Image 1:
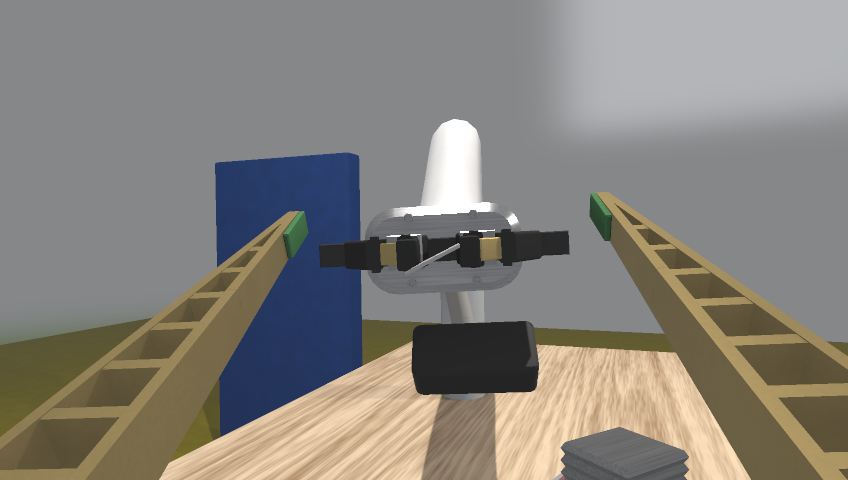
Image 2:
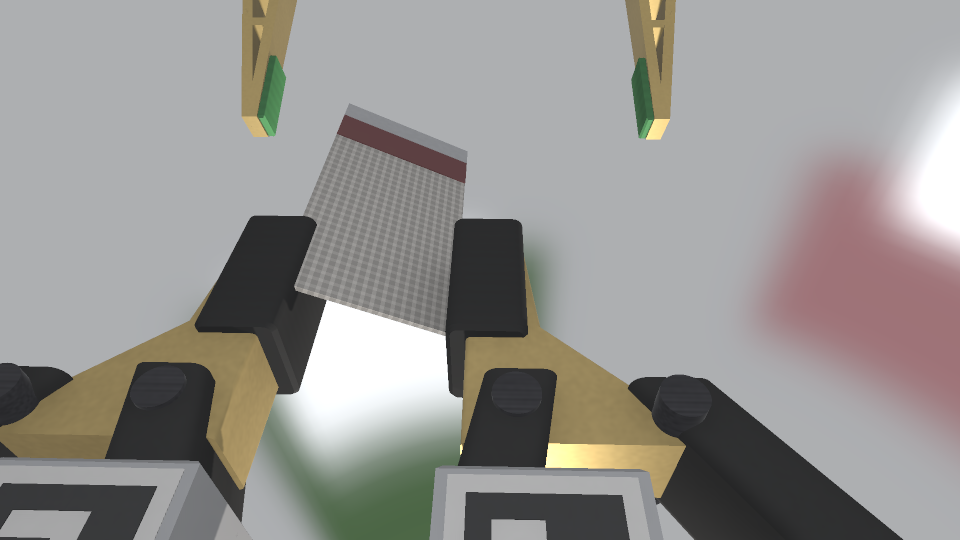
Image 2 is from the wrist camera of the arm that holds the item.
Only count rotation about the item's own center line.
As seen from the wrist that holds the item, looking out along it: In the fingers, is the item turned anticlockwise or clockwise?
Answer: Clockwise
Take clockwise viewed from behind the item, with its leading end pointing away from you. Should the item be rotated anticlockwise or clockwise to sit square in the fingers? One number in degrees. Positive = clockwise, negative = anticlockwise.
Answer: -24
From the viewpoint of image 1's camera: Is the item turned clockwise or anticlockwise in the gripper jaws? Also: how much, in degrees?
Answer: 24° anticlockwise
